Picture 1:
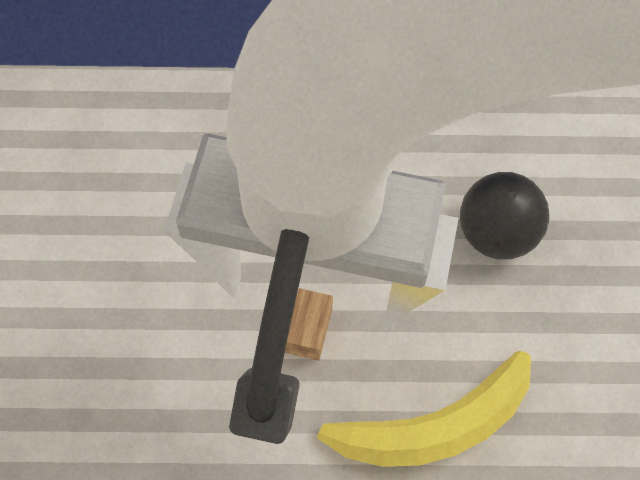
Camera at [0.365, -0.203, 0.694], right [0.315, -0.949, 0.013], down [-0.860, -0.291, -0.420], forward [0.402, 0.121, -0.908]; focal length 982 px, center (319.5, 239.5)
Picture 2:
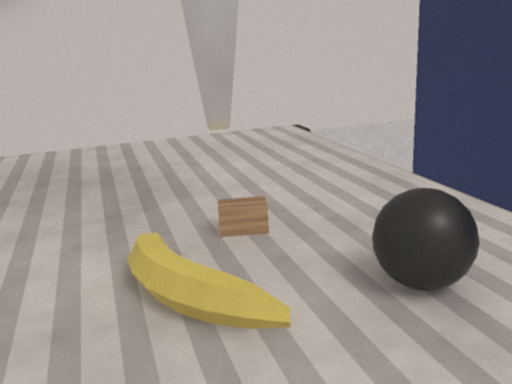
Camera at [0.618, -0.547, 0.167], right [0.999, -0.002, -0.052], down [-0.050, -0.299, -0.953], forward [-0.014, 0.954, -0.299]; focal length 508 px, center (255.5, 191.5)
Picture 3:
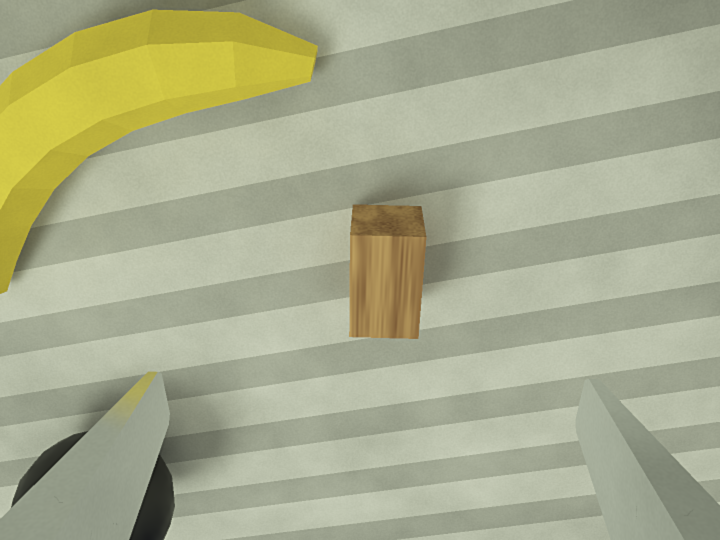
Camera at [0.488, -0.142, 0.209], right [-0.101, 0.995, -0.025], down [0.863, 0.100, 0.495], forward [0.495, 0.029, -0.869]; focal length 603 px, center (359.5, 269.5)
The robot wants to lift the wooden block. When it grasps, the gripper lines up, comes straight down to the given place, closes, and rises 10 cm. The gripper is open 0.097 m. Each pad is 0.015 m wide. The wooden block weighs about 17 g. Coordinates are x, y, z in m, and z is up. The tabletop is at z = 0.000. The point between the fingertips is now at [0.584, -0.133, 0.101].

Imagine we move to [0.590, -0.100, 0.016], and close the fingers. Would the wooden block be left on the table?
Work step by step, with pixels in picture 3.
Open fingertips: [326, 258] and [593, 261]
Their height above the table: 0.016 m
Way in: clear.
The fingers overlap it by 0.010 m from their tips.
Width at the pads: 0.025 m
Once gripped, the pads press on it head-on.
Weight: about 17 g
Center of mass: [385, 271], 0.007 m horizontally from the middle of where it's gripped
The pads can hold that.
Answer: No

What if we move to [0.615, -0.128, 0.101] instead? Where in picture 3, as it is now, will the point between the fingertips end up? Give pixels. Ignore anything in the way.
[374, 491]

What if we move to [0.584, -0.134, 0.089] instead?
[366, 363]

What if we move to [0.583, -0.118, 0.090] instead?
[429, 371]

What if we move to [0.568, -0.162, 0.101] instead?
[245, 331]
